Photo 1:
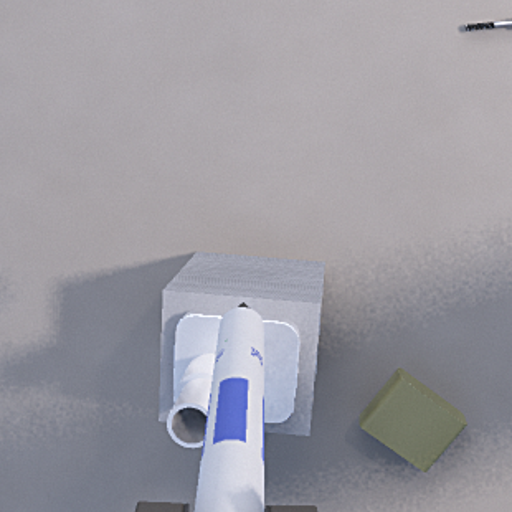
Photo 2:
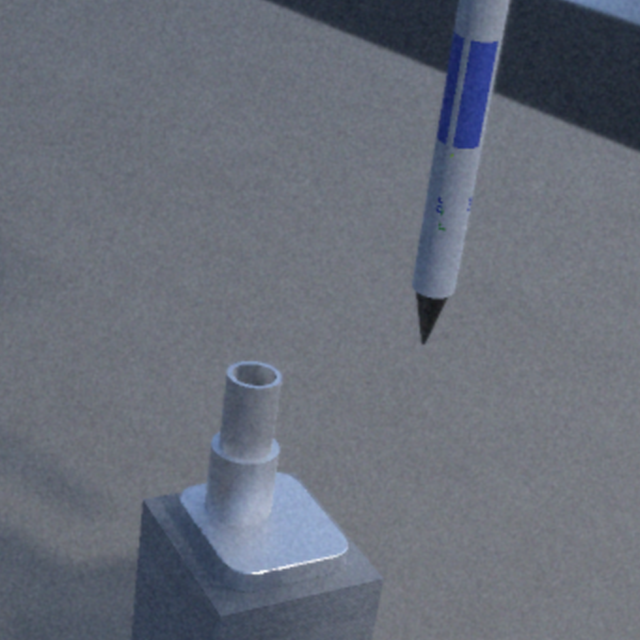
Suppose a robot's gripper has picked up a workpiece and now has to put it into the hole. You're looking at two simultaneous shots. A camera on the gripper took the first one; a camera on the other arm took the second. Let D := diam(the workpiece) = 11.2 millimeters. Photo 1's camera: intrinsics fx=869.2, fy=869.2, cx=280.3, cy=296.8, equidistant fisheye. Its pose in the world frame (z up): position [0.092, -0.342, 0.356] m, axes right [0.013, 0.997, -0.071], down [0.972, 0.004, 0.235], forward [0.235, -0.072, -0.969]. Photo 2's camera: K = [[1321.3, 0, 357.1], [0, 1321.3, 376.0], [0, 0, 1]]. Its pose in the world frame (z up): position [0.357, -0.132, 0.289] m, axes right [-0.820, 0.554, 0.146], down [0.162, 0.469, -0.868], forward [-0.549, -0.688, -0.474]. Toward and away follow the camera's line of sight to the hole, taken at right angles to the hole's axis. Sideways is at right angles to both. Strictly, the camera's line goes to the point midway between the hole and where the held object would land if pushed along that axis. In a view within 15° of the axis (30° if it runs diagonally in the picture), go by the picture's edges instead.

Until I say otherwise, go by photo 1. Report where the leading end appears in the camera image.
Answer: (243, 304)

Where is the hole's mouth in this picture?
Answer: (190, 425)

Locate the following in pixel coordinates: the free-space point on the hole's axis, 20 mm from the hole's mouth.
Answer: (178, 452)

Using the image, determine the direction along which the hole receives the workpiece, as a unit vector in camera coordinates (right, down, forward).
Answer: [0.07, -0.24, 0.97]

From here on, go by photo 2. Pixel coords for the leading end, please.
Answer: (423, 343)

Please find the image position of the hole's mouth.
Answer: (254, 374)

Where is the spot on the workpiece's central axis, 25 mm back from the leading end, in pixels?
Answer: (437, 263)

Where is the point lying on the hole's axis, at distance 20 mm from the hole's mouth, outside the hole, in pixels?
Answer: (262, 306)

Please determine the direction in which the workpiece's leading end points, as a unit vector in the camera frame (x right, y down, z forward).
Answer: [-0.12, 0.81, 0.58]

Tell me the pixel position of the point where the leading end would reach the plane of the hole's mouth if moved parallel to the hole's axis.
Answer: (415, 382)

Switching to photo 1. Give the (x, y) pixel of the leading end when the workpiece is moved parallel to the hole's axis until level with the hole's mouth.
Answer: (248, 294)

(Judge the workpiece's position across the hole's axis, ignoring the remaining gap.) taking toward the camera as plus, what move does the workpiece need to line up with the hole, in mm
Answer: -44.0 mm

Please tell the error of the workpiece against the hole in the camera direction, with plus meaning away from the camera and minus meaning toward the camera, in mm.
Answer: -44.0 mm

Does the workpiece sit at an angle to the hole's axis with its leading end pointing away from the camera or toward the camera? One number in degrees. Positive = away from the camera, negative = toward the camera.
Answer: -3

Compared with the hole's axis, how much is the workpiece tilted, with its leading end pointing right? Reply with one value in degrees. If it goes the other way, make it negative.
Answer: -7

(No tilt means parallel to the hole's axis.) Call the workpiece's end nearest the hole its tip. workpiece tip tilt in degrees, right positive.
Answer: -7
